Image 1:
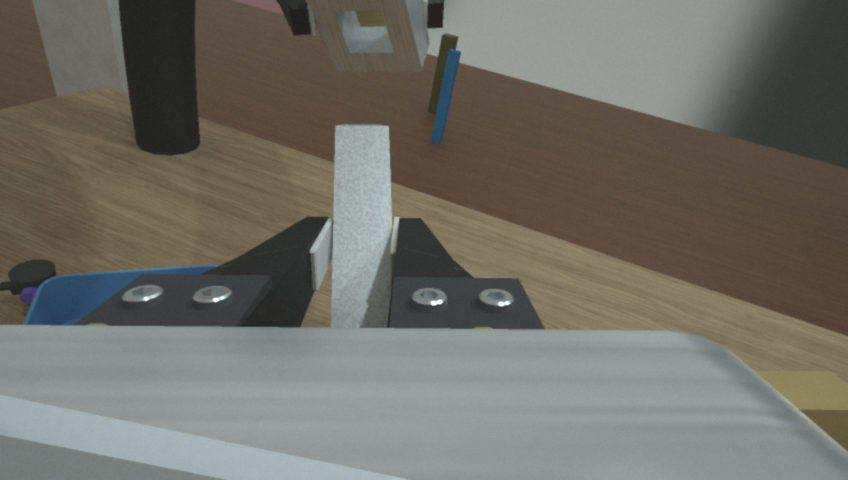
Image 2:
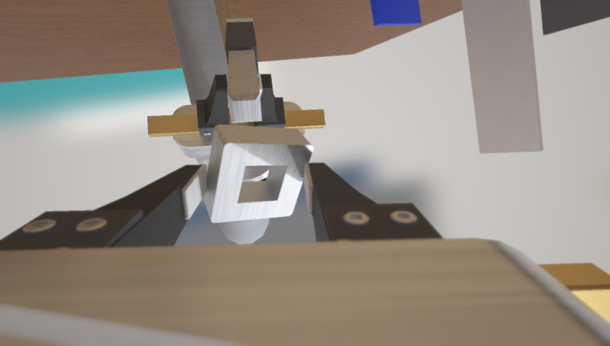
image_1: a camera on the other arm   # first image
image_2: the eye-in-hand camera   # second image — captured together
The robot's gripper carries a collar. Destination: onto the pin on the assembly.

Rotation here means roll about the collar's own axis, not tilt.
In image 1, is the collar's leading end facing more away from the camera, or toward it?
Toward
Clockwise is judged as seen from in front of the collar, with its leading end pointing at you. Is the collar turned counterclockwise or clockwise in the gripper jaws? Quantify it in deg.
Counterclockwise, 17°
